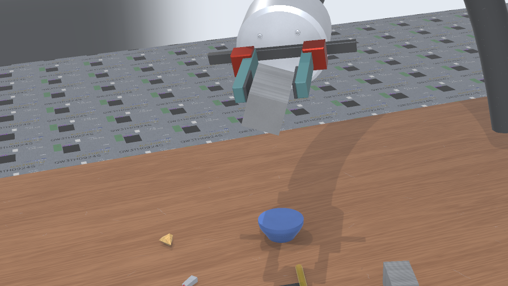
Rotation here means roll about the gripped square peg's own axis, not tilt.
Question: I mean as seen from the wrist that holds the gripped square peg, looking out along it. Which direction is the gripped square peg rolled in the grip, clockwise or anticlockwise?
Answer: Anticlockwise
